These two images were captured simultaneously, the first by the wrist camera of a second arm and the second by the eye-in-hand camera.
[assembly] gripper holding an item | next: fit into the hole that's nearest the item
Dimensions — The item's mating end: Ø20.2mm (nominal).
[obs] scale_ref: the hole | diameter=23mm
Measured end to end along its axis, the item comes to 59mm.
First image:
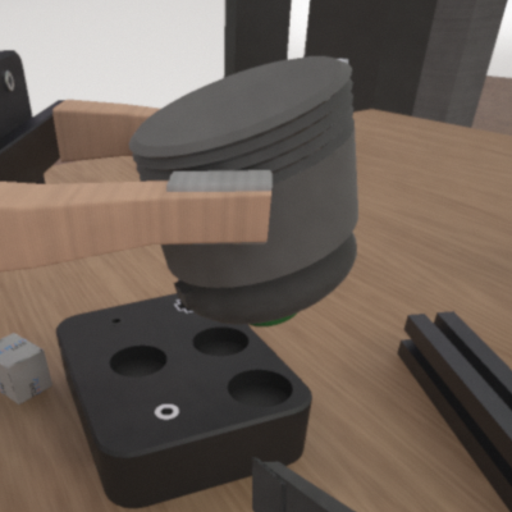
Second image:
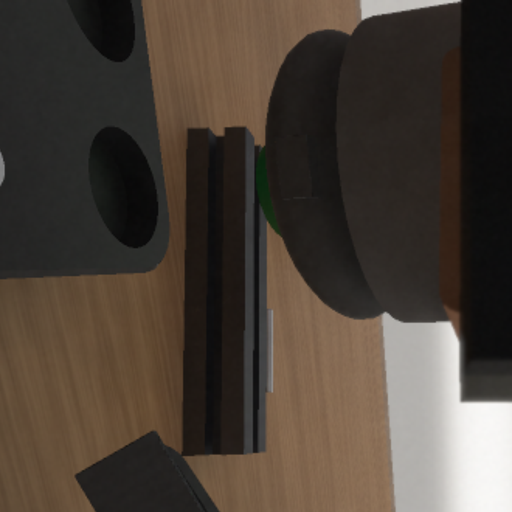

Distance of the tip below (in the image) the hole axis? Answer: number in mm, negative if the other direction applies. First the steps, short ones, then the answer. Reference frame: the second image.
Tip at [284, 191], hole at [126, 189]
Gap along the axis ≈ 31.1 mm
Pushed straight in, it lands at [131, 195]
Its miss has a component of 6.9 px toward the bottom of the picture
Scale that way ≈ 5.35 px/mm
Offset = 6.9 / 5.35 = 1.3 mm
Answer: 1.3
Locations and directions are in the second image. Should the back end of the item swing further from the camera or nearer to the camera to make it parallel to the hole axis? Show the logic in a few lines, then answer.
If it were straight, the item would be seen about 73° from end-on
It's seen about 59° from end-on
Its back end leans 73 - 59 = 14° nearer to the camera, so its tip points further from the camera
Answer: Further
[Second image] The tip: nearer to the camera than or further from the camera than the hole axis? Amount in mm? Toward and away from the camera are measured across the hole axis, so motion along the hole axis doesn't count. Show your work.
The second image: tip at [284, 191], hole at [126, 189]
The first image: tip at [271, 308], hole at [259, 387]
Let g be the gap along the axis, d the offset away from the second image's camera, and s the offset downward in the second image
s ≈ 1.3 mm
In the second image it looks 27.7 mm out along the axis: 0.87 g + 0.49 d = 27.7
In the first image it looks 1.6 mm across the axis (right is positive): 0.81 d + 0.59 s = 1.6
Solving: g = 31.3 mm, d = 1.0 mm
Answer: 1.0 mm further
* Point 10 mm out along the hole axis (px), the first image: [261, 363]
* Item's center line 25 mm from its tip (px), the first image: [257, 234]
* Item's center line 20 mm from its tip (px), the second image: [377, 183]
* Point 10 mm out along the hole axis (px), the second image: [176, 187]
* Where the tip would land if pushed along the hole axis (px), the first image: [264, 388]
